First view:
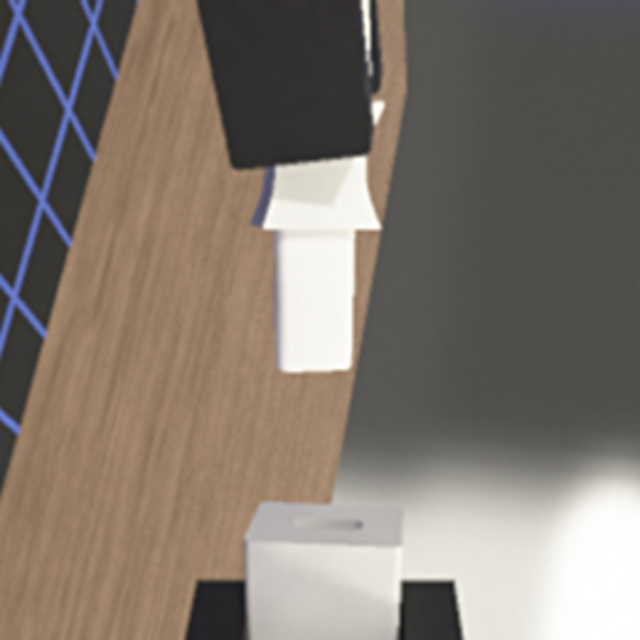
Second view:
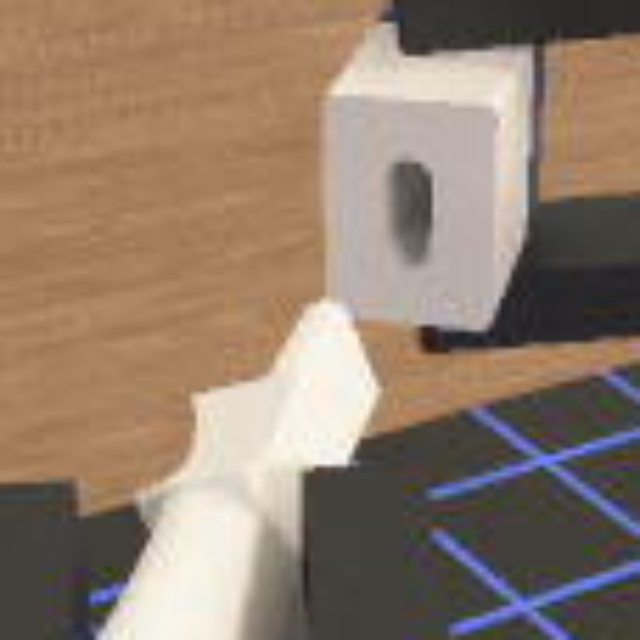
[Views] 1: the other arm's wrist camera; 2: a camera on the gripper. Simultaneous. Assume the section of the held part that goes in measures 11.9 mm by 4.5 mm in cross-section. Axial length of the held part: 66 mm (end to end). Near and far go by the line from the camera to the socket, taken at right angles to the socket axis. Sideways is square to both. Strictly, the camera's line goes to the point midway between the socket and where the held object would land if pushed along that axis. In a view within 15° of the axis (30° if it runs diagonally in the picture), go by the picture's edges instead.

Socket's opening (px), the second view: (408, 215)

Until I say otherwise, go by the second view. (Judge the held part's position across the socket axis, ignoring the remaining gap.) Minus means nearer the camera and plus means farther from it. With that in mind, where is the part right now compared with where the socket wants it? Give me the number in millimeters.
+2.4 mm

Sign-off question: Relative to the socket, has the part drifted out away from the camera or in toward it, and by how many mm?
Out away from the camera, 2.4 mm
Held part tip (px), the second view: (342, 354)

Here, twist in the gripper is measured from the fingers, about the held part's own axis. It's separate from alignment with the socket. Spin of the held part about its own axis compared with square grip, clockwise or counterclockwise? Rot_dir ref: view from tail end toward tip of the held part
Counterclockwise

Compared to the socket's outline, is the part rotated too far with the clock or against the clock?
against

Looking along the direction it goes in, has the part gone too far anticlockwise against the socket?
Yes
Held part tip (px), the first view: (313, 367)
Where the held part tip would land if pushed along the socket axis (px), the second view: (402, 235)
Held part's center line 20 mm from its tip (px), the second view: (283, 465)
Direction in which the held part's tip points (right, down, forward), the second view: [0.30, -0.53, 0.79]
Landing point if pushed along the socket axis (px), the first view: (313, 521)
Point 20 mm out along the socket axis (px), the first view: (328, 406)
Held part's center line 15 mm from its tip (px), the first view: (313, 265)
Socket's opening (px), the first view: (327, 523)
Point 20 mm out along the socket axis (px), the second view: (363, 303)

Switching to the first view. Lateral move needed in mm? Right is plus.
2.3 mm

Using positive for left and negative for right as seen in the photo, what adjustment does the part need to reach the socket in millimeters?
-2.3 mm
